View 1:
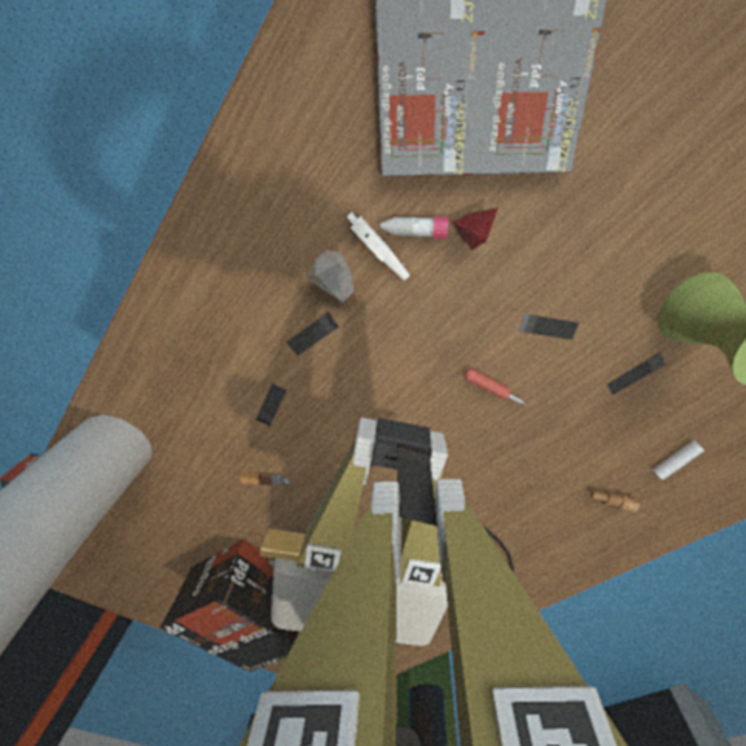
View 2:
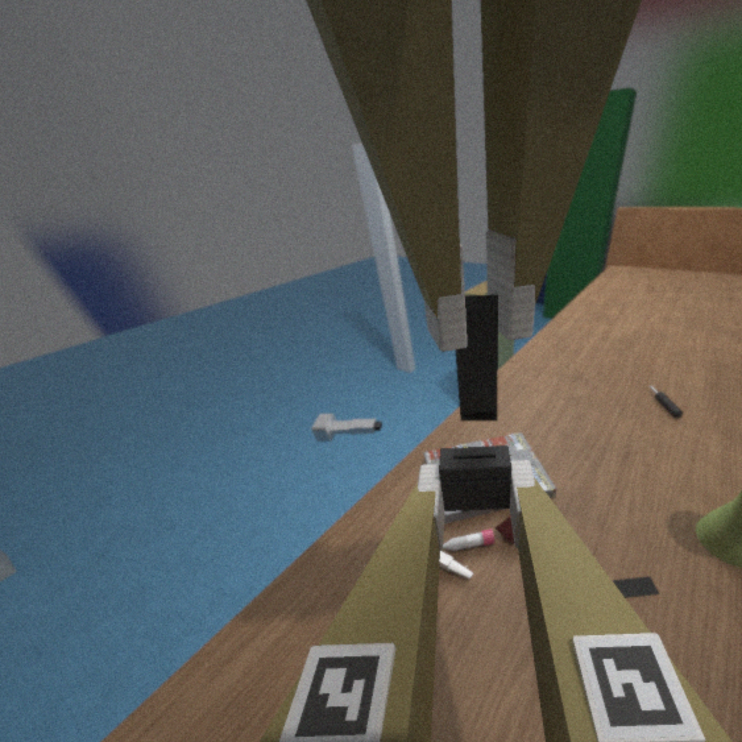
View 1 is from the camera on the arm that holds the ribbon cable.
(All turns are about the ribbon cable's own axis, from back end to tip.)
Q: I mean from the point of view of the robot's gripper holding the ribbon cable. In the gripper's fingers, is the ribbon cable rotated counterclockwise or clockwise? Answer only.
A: Clockwise
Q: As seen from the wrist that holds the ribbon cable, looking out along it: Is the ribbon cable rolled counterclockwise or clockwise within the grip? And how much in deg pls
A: Clockwise, 22°
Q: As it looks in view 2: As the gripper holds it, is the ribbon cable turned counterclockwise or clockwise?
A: Clockwise
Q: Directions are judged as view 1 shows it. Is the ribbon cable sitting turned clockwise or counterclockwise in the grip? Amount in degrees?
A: Clockwise, 22°
